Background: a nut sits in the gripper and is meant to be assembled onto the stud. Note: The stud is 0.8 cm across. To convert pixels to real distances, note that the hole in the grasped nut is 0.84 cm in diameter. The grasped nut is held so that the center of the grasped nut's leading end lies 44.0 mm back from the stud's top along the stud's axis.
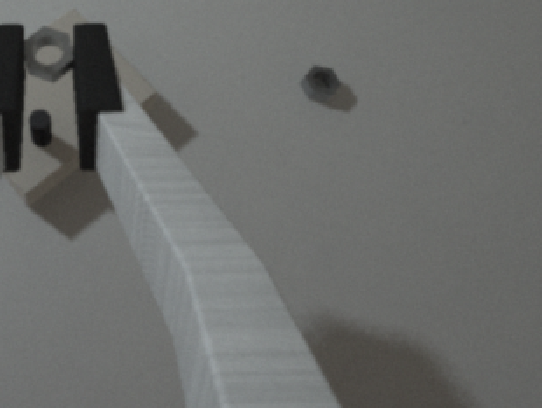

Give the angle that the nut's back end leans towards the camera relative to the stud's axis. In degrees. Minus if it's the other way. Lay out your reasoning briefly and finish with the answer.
If it were straight, the nut would be seen about 30° from end-on
It's seen about 21° from end-on
Its back end leans 30 - 21 = 9° closer to the camera, so its leading end points farther from the camera
Answer: 9

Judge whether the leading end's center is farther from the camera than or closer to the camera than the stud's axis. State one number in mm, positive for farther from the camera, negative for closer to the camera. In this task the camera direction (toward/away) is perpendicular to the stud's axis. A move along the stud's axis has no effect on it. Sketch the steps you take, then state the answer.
Leading end at (49, 58), stud at (39, 118)
Gap along the axis ≈ 44.0 mm
Pushed straight on, it lands at (53, 121)
Its miss has a component of 3.5 px closer to the camera
Scale that way ≈ 2.64 px/mm
Offset = 3.5 / 2.64 = 1.3 mm
Answer: -1.3
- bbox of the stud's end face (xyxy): [28, 108, 50, 128]
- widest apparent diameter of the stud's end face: 22 px
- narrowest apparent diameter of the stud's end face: 20 px
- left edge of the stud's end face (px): (28, 119)
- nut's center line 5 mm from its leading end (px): (48, 52)
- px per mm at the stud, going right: 2.8
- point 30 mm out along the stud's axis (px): (35, 79)
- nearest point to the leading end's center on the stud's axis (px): (32, 56)
